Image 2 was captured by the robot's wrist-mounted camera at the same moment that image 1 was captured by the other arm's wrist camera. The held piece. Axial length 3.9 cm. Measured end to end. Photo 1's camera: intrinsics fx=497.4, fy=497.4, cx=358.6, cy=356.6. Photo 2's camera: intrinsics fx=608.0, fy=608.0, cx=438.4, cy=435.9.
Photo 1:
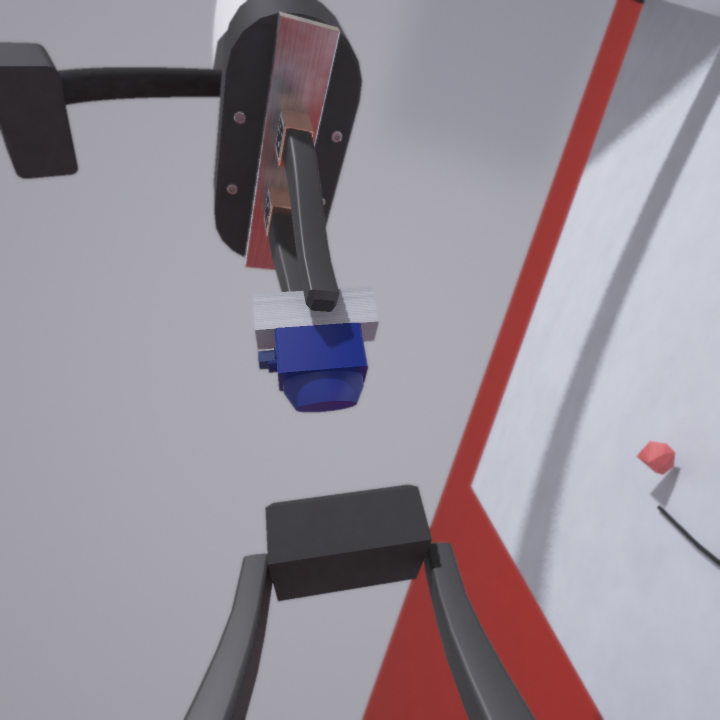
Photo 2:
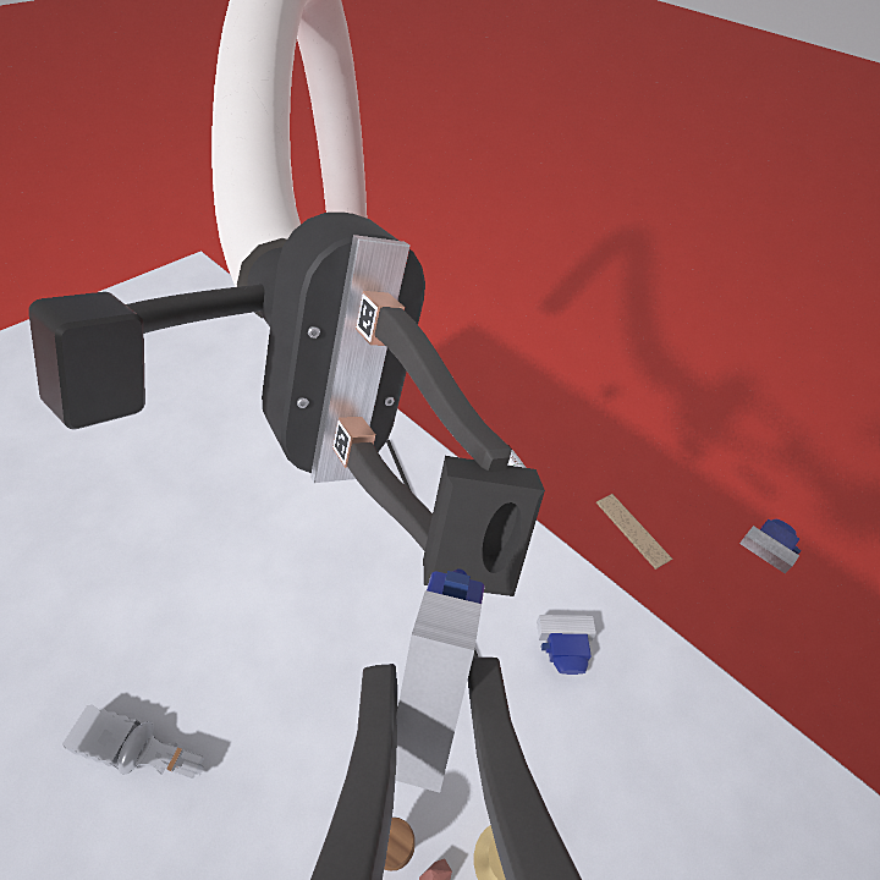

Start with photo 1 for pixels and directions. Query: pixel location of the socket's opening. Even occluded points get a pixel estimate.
[332, 523]
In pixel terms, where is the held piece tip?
[326, 406]
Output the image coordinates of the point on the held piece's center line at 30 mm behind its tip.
[316, 323]
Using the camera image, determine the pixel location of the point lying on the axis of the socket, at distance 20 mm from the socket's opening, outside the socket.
[324, 461]
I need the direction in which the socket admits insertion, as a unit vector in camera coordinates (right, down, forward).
[0.17, 0.75, -0.64]
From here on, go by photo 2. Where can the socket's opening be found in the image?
[501, 538]
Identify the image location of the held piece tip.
[454, 598]
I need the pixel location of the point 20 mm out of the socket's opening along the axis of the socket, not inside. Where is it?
[511, 579]
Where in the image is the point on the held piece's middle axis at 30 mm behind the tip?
[434, 684]
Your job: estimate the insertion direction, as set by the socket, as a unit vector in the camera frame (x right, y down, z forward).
[-0.04, -0.40, 0.92]
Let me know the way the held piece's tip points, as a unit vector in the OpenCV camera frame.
[0.17, -0.37, 0.92]
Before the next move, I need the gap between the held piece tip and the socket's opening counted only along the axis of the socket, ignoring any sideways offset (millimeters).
29.3 mm
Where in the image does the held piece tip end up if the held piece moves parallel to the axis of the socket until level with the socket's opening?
[447, 536]
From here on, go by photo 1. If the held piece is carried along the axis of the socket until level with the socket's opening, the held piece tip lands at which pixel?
[340, 496]
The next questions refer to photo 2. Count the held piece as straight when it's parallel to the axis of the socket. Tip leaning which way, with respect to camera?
Away from the camera.
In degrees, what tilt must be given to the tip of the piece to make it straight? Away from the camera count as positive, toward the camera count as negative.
-4°
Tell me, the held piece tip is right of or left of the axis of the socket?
left
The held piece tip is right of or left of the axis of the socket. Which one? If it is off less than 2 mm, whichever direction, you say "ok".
left
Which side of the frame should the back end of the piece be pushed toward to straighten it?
Right
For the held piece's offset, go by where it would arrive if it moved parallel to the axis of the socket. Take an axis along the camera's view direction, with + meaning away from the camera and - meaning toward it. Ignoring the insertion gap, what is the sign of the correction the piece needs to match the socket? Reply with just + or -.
+
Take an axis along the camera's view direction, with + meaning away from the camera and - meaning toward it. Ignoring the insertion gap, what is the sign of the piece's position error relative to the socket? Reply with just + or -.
-
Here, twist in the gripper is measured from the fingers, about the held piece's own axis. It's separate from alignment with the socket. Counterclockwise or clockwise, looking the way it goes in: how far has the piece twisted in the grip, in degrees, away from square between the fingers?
clockwise, 13 degrees
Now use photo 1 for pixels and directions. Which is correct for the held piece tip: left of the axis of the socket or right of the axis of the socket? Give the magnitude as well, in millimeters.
right, 3.0 mm
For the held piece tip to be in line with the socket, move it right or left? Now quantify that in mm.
left, 3.0 mm
